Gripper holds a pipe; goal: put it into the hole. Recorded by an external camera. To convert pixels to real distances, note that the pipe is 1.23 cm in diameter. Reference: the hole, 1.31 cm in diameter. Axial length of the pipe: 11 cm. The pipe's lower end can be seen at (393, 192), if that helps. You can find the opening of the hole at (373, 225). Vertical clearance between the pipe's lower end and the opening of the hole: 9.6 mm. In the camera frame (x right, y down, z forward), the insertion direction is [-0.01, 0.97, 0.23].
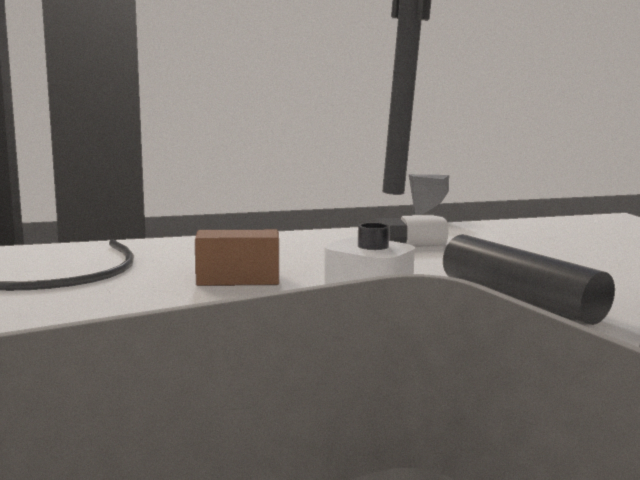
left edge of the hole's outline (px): (360, 225)
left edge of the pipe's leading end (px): (382, 191)
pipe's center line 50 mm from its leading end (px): (402, 100)
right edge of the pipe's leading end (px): (404, 193)
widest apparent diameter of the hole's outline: 26 px
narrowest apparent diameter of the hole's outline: 6 px
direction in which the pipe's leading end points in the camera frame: [-0.07, 0.96, 0.28]
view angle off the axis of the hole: 78 deg
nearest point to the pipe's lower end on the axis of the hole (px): (374, 206)
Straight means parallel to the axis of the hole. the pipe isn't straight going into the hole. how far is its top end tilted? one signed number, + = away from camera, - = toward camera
-2°
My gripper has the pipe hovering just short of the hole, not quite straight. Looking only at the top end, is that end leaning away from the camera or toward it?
Toward the camera.
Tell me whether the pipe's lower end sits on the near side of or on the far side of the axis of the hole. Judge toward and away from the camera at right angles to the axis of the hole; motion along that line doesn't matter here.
far side
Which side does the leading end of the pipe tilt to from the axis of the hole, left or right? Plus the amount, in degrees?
left, 3 deg
